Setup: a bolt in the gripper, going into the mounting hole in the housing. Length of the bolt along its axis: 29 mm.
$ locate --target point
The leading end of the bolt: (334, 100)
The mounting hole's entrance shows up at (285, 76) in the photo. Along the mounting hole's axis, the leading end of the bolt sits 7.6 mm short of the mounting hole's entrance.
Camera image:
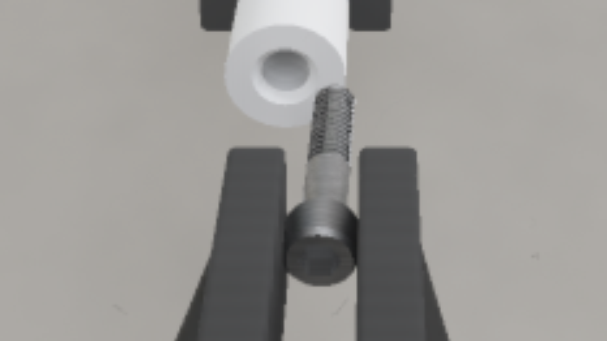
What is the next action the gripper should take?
Move the bolt 7.5 mm left and 2.1 mm away from the camera. Then guide it straight in.

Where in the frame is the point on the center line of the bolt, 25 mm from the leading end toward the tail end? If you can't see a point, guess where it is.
(321, 234)

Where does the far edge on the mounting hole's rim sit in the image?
(283, 96)

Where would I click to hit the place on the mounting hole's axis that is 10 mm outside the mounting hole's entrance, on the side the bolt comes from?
(280, 120)

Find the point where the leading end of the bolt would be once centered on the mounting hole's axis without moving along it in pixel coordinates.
(281, 109)

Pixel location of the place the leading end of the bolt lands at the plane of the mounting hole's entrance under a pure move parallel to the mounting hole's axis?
(336, 68)
